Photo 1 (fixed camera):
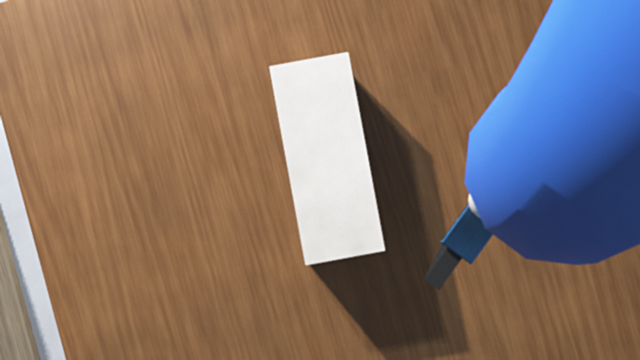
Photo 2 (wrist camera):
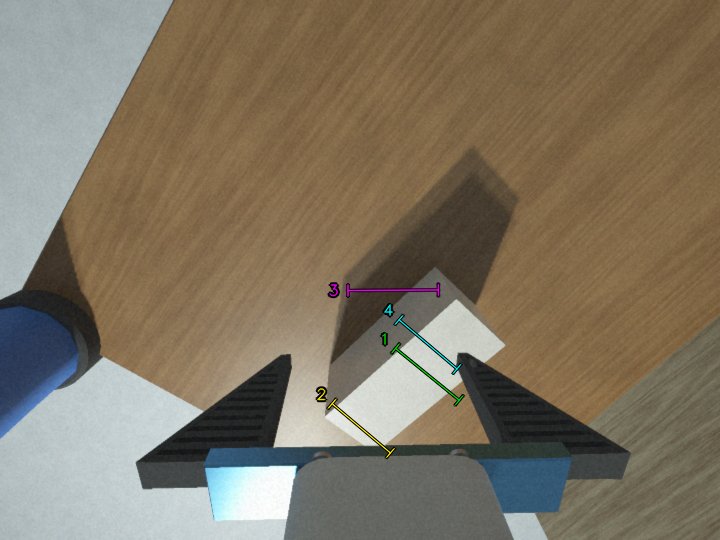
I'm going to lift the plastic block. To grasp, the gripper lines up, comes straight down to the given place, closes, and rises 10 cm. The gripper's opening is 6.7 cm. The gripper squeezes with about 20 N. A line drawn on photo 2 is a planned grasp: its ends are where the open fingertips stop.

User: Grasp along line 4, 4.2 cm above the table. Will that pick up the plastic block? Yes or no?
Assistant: Yes

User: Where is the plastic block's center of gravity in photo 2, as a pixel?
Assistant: (405, 357)
